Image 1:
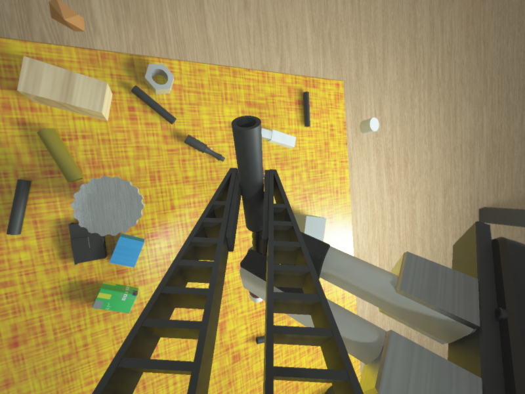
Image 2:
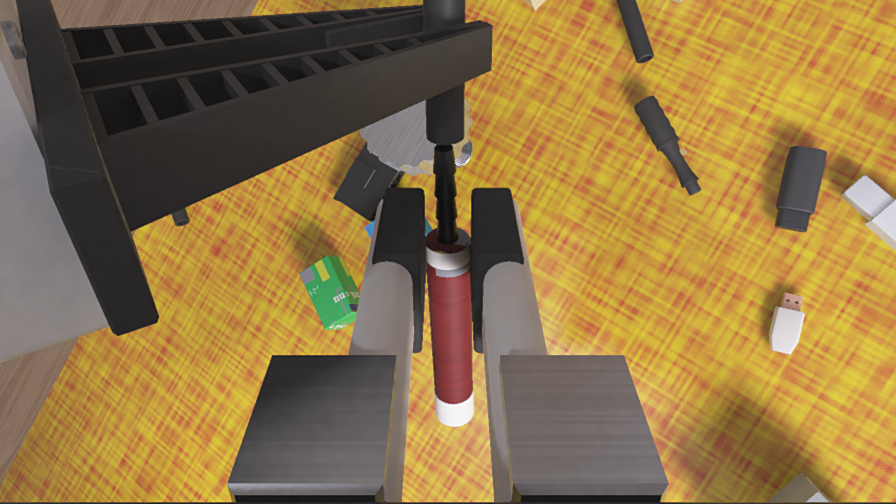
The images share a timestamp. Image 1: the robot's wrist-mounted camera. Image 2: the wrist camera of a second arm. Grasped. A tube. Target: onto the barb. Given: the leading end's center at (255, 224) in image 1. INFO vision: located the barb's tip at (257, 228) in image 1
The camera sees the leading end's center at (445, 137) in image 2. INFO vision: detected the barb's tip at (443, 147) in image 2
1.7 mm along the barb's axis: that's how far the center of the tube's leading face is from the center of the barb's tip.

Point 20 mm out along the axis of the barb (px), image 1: (258, 200)
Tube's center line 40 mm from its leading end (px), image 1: (248, 149)
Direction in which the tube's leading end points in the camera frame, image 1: [0.04, 0.70, 0.72]
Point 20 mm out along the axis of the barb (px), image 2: (440, 64)
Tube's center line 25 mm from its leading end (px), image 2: (444, 27)
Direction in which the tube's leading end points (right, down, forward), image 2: [0.00, 0.84, 0.55]
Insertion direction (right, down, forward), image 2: [0.03, 0.79, 0.62]
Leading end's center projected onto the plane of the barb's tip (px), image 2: (445, 144)
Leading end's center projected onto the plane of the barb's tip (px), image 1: (255, 226)
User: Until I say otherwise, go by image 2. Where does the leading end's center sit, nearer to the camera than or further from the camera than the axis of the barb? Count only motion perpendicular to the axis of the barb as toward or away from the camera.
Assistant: Further
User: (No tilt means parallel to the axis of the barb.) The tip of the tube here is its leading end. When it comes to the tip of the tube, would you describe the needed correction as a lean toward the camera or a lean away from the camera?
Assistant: Away
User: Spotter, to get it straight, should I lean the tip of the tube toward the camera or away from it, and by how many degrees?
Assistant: Away from the camera, 5°
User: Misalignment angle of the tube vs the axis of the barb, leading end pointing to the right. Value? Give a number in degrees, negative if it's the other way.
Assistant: -2
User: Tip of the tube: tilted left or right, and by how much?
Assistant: Left by 2°
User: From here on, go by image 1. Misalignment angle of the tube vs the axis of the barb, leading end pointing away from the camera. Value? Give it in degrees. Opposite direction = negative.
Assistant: -4
